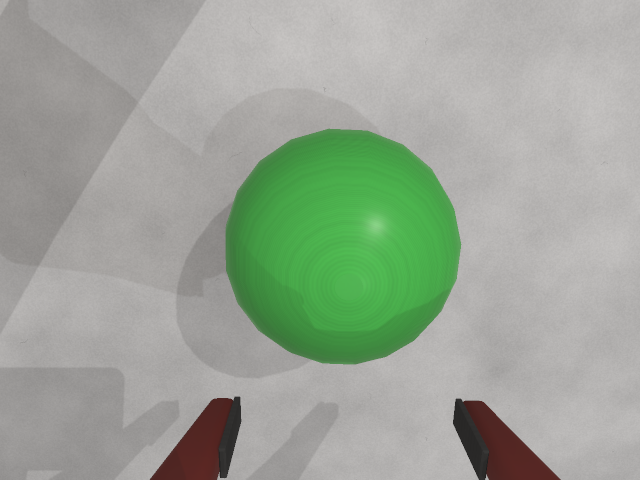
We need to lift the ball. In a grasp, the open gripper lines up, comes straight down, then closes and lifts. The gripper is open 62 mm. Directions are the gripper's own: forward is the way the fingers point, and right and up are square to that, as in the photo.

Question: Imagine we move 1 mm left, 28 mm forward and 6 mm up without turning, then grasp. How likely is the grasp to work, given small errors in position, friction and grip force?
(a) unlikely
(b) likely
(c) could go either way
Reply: a

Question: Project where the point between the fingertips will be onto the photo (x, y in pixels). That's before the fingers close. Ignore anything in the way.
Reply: [339, 343]

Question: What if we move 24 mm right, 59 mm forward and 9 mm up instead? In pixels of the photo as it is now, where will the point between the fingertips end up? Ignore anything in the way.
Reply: [394, 302]

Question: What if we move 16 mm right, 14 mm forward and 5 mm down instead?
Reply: [393, 396]

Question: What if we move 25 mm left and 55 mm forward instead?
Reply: [277, 324]

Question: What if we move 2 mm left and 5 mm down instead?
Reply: [340, 425]

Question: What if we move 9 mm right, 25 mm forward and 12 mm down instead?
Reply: [368, 393]

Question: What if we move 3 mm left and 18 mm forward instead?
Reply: [335, 374]

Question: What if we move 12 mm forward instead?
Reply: [345, 385]
